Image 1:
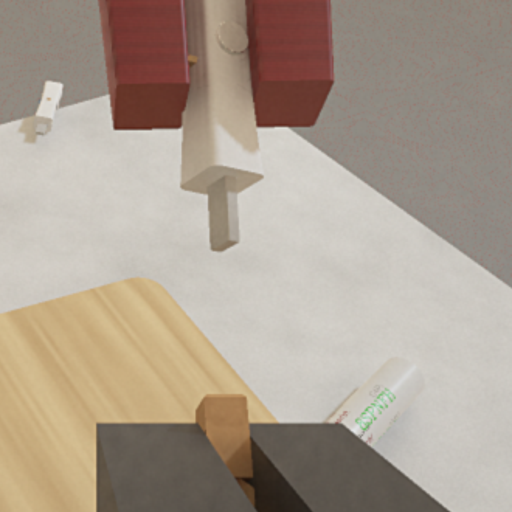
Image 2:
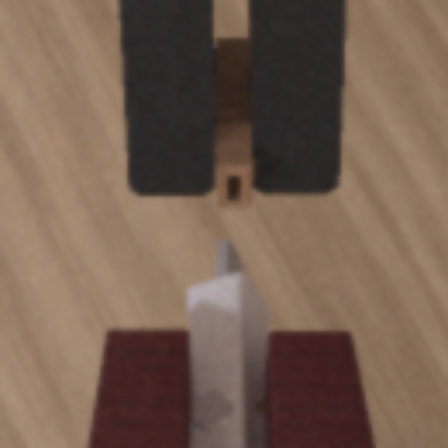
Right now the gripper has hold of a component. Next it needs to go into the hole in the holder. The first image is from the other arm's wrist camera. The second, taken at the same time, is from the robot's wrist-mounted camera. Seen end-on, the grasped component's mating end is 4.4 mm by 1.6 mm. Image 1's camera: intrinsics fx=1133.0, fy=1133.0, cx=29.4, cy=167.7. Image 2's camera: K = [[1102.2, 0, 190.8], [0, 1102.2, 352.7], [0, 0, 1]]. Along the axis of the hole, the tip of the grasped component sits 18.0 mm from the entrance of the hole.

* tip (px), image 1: (225,246)
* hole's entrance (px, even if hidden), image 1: (220,400)
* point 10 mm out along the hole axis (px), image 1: (214,321)
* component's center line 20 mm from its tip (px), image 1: (217,103)
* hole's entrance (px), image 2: (234,189)
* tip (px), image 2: (229,250)
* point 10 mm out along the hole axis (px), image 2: (235,239)
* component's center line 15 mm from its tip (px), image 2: (228,341)
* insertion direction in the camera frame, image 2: [0.01, -0.78, 0.63]
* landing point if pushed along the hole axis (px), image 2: (227,157)
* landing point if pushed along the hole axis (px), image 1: (235,389)
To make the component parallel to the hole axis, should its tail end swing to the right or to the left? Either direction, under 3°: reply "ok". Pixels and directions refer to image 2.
ok
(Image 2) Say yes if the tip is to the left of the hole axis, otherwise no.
yes
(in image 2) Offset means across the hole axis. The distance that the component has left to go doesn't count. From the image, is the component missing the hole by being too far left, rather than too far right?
Yes
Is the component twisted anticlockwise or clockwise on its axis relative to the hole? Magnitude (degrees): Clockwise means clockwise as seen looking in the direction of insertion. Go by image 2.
Hard to tell from this view: somewhere between 2° anticlockwise and 37° anticlockwise. I'd look again from closer, or from another side.
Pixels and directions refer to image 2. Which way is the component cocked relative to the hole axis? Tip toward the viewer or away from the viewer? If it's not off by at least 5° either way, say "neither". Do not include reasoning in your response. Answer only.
neither
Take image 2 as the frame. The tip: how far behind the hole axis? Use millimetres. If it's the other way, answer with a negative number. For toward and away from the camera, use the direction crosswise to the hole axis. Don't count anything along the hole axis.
-6.0
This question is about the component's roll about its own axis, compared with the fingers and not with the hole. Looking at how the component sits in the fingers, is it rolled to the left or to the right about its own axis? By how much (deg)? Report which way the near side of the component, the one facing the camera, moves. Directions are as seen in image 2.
Hard to tell from this view: somewhere between 53° left and 18° left. A closer look or another angle would help.
